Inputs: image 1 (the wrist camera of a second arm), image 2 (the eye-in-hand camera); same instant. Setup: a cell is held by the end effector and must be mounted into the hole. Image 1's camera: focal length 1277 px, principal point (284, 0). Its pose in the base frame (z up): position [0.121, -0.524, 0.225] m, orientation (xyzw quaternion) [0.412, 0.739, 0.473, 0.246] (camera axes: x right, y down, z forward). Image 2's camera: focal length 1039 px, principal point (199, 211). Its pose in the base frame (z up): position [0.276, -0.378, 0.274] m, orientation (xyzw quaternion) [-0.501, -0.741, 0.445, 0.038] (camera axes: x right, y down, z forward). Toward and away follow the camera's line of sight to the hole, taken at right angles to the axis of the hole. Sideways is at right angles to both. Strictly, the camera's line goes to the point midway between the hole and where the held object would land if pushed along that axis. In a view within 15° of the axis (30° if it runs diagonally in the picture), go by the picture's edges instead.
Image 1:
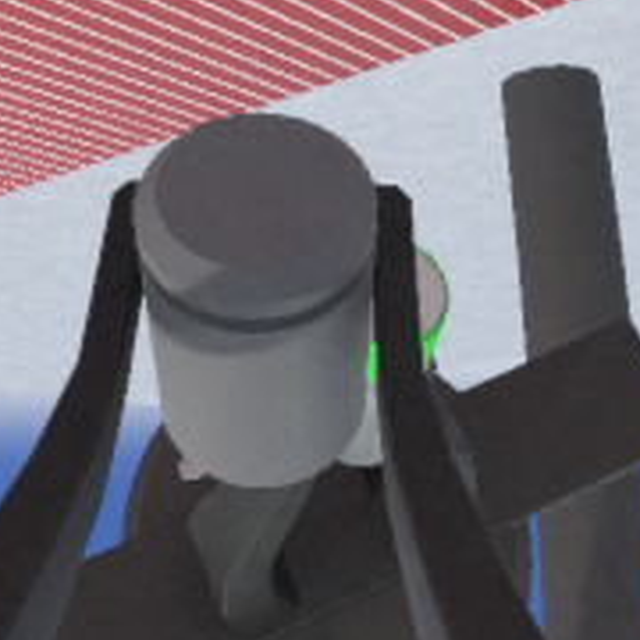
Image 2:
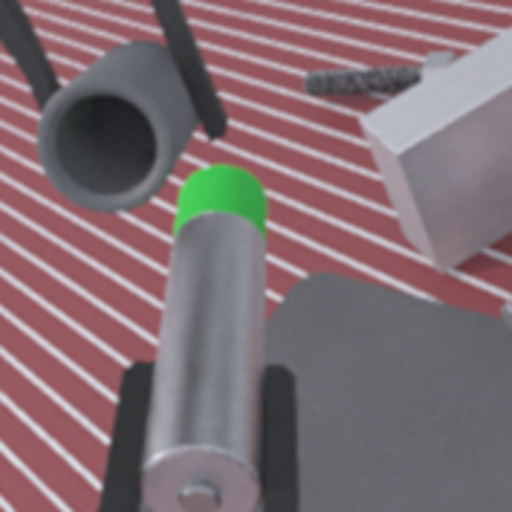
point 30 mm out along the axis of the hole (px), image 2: (29, 235)

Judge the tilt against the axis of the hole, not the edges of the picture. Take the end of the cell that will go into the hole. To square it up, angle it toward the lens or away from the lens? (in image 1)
Away from the lens
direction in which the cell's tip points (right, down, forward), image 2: [0.06, -0.57, 0.82]
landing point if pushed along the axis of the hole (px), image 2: (224, 196)

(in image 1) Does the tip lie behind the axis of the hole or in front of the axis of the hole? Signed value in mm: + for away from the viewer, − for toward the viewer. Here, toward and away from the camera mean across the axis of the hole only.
+11

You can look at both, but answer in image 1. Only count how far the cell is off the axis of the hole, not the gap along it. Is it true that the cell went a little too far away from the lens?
Yes
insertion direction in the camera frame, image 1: [-0.01, -0.75, -0.67]

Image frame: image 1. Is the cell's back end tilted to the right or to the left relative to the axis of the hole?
left

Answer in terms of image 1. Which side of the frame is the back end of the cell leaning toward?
Left
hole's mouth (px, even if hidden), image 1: (263, 391)
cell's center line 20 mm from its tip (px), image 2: (214, 308)
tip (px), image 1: (391, 292)
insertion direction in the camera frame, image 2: [0.15, -0.33, 0.93]
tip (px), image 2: (223, 200)
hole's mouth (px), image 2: (104, 147)
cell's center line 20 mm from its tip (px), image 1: (375, 360)
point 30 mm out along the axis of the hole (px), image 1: (270, 556)
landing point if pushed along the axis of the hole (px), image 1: (392, 283)
